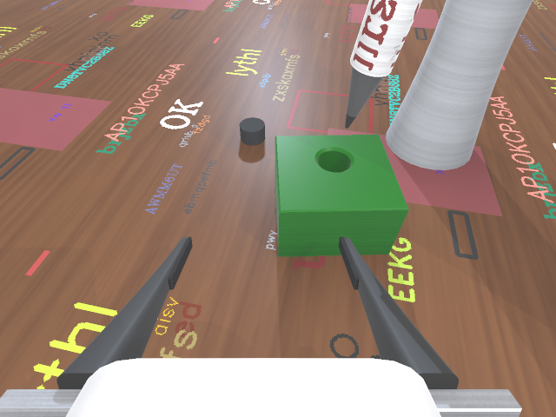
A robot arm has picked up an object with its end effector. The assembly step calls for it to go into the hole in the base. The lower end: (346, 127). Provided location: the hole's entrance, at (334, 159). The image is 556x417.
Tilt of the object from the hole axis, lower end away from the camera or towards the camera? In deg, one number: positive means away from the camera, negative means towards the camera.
4
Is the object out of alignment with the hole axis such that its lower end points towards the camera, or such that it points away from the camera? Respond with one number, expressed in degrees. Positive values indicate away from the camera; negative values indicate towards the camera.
4
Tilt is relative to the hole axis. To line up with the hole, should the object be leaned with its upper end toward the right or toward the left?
Its upper end should be leaned toward the left.
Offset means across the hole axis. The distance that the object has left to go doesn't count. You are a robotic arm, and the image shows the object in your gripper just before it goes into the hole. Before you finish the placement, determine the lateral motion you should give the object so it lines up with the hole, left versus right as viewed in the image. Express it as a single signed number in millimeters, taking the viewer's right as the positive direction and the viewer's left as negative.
-3.3 mm
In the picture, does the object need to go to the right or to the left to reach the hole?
It needs to go to the left.
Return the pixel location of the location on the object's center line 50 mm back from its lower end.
(384, 28)
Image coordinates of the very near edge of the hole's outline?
(332, 169)
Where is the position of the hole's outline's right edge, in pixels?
(351, 161)
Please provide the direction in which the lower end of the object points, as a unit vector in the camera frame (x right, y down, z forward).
[-0.13, 0.59, 0.79]
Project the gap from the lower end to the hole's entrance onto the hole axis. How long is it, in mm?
22.7 mm
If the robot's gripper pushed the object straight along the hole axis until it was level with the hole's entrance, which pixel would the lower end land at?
(340, 161)
